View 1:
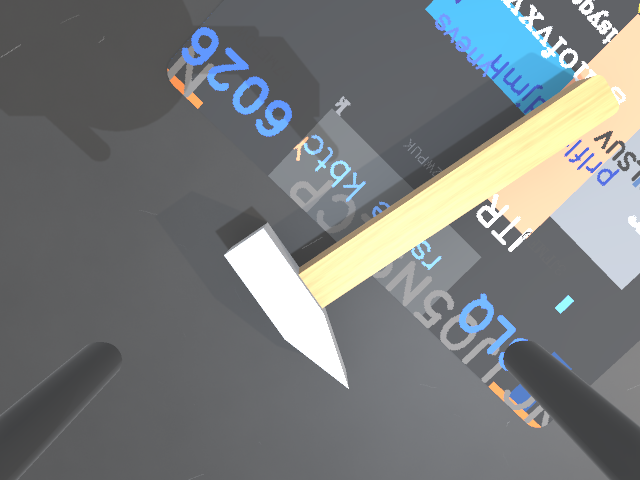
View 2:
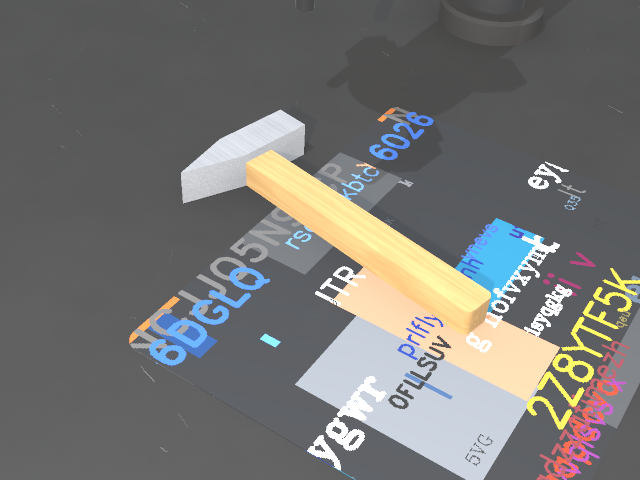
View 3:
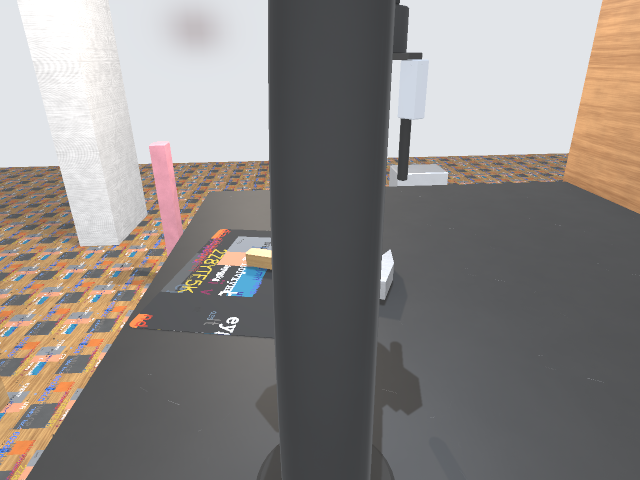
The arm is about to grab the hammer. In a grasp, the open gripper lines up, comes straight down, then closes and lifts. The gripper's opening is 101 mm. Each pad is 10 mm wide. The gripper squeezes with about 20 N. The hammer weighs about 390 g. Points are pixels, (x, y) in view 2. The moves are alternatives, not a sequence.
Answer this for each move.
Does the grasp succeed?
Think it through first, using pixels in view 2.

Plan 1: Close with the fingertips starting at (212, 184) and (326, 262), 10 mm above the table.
Way in: a finger hits the hammer at (212, 163).
Answer: No

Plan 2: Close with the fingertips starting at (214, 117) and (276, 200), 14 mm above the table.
Way in: clear.
The fingers overlap it by 10 mm from their tips.
Width at the pads: 26 mm
Once gripped, the pads press on it about 15° from head-on.
Weight: about 390 g
Center of mass: (261, 161), 9 mm horizontally from the middle of where it's gripped
The pads can hold that.
Answer: Yes

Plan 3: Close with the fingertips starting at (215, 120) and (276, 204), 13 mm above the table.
Way in: clear.
The fingers overlap it by 12 mm from their tips.
Width at the pads: 30 mm
Once gripped, the pads press on it about 15° from head-on.
Weight: about 390 g
Center of mass: (261, 161), 10 mm horizontally from the middle of where it's gripped
The pads can hold that.
Answer: Yes
